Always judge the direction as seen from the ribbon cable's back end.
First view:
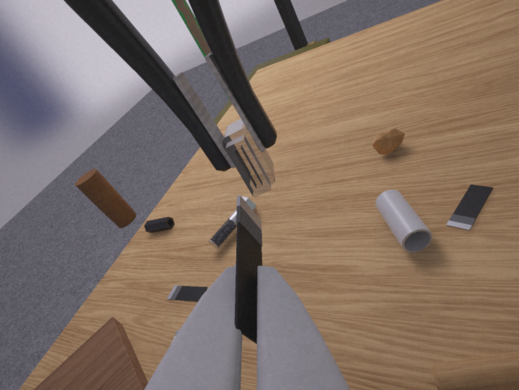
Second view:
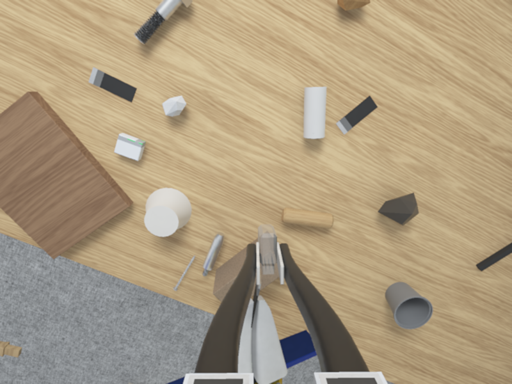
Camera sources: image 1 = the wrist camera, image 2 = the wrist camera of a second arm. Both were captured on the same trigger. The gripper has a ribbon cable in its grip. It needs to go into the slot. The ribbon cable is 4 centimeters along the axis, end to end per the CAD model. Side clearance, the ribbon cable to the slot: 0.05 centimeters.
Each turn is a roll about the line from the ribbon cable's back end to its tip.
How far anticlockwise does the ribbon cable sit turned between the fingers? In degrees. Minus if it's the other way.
+27

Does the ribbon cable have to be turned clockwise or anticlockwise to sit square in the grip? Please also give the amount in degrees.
27° clockwise
